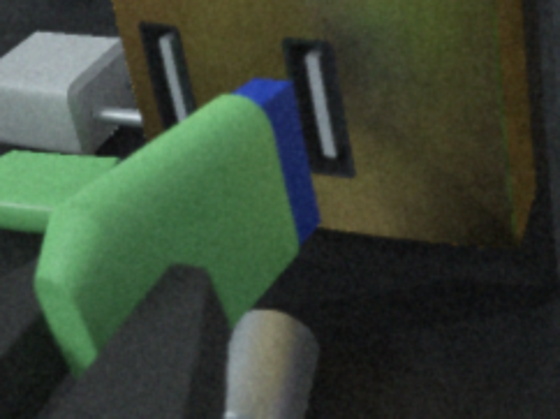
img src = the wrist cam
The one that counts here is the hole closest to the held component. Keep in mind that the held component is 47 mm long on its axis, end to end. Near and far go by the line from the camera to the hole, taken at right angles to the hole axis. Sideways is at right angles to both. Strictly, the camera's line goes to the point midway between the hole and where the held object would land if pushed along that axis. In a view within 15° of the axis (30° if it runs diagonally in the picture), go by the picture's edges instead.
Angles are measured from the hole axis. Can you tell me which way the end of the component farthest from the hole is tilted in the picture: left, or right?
Left
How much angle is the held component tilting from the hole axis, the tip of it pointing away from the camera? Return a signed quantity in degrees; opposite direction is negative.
1.9
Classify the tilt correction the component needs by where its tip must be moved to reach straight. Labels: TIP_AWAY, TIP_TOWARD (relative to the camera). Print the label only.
TIP_TOWARD
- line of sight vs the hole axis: 39.4°
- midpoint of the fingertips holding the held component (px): [151, 275]
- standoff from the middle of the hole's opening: 11.7 mm
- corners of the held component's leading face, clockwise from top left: [254, 77], [293, 81], [322, 221], [284, 215]
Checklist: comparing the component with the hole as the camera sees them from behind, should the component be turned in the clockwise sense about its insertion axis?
Yes
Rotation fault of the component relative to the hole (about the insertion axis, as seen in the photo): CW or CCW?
CCW
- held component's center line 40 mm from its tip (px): [114, 308]
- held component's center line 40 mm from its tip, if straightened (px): [145, 344]
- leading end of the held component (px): [287, 151]
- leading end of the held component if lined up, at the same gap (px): [287, 150]
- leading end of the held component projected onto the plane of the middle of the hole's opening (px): [319, 111]
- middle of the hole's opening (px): [318, 110]
